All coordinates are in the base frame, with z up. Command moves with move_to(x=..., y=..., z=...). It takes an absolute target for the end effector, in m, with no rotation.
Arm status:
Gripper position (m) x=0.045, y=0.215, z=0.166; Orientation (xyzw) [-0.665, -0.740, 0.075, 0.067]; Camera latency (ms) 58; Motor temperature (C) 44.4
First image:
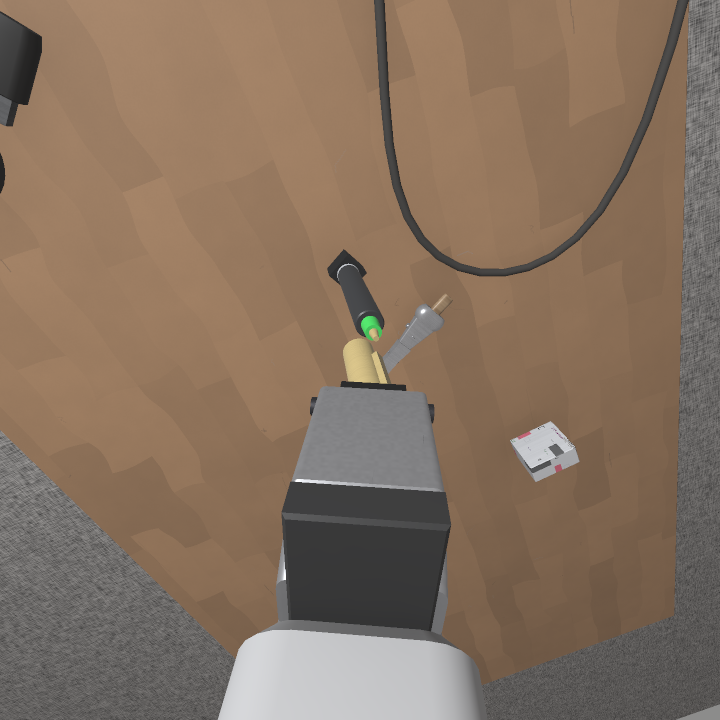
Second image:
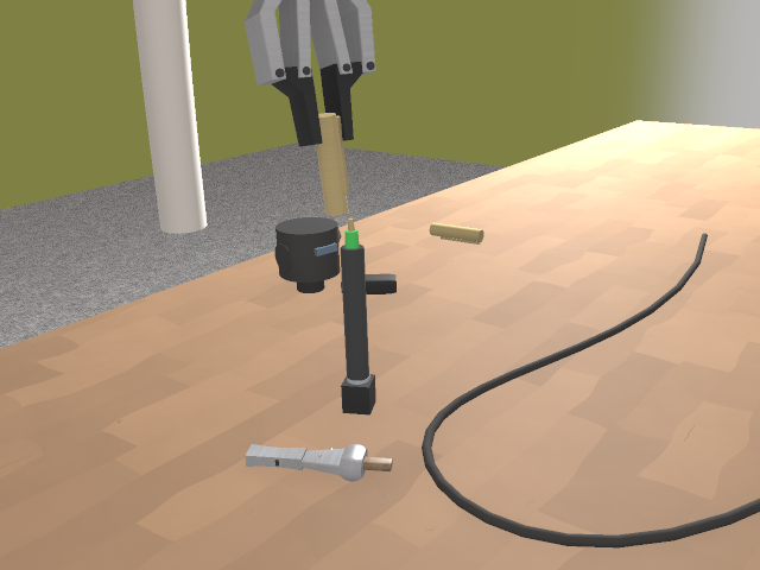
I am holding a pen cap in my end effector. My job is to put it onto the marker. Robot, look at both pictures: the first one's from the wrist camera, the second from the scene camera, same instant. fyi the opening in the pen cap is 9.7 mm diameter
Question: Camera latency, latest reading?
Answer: 58 ms
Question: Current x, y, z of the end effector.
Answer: x=0.045, y=0.215, z=0.166
